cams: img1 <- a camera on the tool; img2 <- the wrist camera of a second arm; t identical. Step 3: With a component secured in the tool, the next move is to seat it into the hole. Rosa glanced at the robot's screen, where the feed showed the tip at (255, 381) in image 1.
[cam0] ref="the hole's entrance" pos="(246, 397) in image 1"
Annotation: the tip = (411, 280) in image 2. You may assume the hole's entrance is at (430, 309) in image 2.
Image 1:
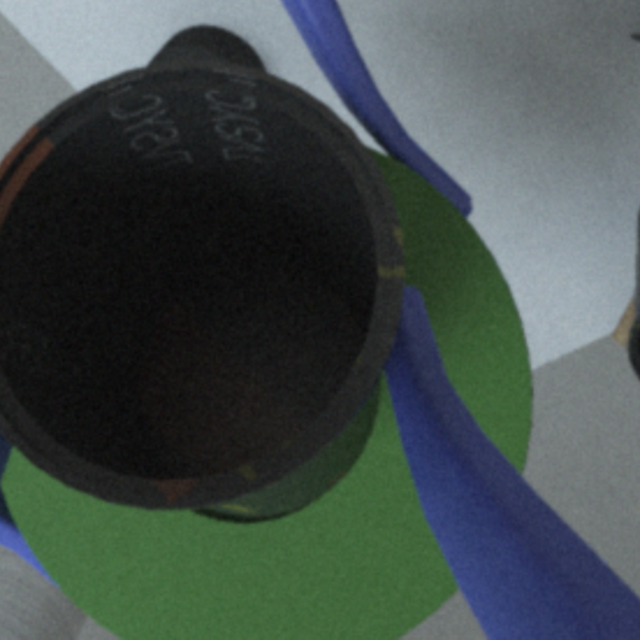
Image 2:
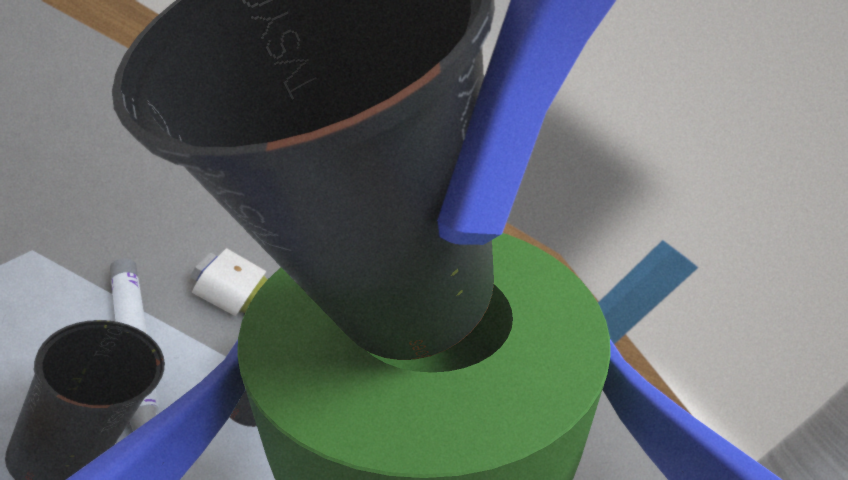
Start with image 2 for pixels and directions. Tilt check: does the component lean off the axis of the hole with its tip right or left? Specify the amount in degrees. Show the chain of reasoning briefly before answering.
Tip at (411, 280)
50 mm back along its center line: (333, 96)
If it were straight, that would be at (406, 36)
The difference has a component of 62.9 px left
At about 6.71 px/mm, that's 62.9 / 6.71 = 9.4 mm
Its tail end leans asin(9.4 / 50) = 11° that way, so its tip points right
Answer: Right, 11 deg
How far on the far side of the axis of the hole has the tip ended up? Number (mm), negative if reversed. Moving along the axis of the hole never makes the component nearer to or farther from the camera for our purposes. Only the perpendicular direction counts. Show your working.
Image 2: tip at (411, 280), hole at (430, 309)
Image 1: tip at (255, 381), hole at (246, 397)
Let g be the gap along the axis, d the offset away from image 2's camera, and s the offset to the right in image 2
s ≈ -4.5 mm
In image 2 it looks 6.5 mm out along the axis: 0.76 g + 0.65 d + 0.02 s = 6.5
In image 1 it looks 1.6 mm across the axis (right is positive): 0.64 d - 0.77 s = 1.6
Solving: g = 11.2 mm, d = -2.9 mm
Answer: -2.9
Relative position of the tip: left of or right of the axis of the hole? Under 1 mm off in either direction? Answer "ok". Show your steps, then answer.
Tip at (411, 280), hole at (430, 309)
Gap along the axis ≈ 11.0 mm
Pushed straight in, it lands at (412, 317)
Its miss has a component of 18.7 px left
Scale that way ≈ 4.16 px/mm
Offset = 18.7 / 4.16 = 4.5 mm
Answer: Left
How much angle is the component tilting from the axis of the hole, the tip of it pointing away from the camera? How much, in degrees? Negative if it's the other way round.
24
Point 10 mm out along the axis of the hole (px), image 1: (248, 415)
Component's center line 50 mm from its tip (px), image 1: (194, 292)
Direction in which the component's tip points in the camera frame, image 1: [0.14, 0.45, 0.88]
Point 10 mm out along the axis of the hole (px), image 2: (431, 276)
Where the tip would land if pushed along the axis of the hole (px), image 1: (252, 364)
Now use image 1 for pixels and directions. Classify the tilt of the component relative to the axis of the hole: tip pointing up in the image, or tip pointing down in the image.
Down
